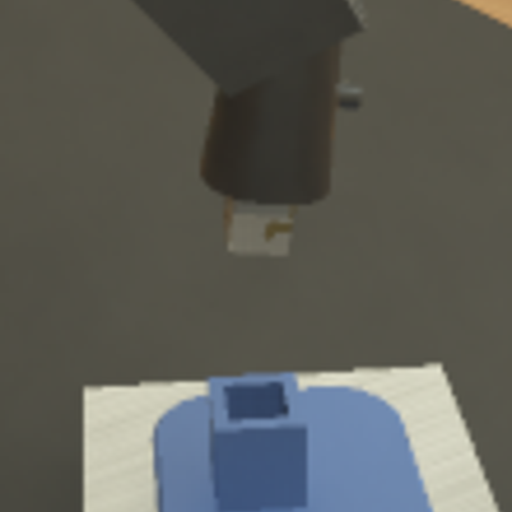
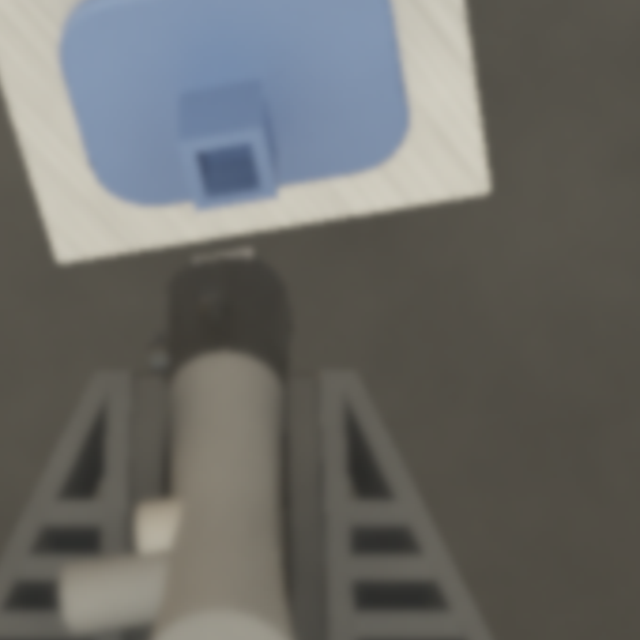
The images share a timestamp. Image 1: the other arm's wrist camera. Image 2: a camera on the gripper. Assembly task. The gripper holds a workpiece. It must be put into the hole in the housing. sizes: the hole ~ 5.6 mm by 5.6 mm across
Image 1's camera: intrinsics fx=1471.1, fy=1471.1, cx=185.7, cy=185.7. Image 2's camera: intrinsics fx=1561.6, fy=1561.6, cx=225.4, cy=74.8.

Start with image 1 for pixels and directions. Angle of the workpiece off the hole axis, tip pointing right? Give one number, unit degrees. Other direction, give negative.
-9
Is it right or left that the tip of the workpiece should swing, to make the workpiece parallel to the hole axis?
Right
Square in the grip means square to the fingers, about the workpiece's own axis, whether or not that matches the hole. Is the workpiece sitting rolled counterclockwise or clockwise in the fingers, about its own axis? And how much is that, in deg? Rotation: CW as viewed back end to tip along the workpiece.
11° counterclockwise
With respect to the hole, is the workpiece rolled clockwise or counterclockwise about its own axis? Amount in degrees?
0°
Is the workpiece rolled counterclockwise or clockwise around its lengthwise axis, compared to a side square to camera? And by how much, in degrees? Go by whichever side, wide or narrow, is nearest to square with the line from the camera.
Hard to tell from this view: somewhere between 6° clockwise and 28° counterclockwise. I'd look again from closer, or from another side.
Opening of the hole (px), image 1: (256, 401)
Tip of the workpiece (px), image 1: (254, 239)
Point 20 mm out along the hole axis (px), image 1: (253, 210)
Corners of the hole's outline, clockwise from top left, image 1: (223, 385), (282, 381), (289, 416), (228, 420)
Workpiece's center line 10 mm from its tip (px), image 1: (270, 137)
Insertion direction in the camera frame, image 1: [0.03, 0.89, 0.45]
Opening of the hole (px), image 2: (228, 170)
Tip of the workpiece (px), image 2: (228, 277)
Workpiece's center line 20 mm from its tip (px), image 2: (226, 405)
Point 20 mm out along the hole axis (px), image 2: (228, 298)
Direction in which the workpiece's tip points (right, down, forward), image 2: [0.01, -0.37, 0.93]
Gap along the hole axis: 17 mm
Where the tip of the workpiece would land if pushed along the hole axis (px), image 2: (228, 170)
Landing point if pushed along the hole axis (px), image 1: (256, 401)
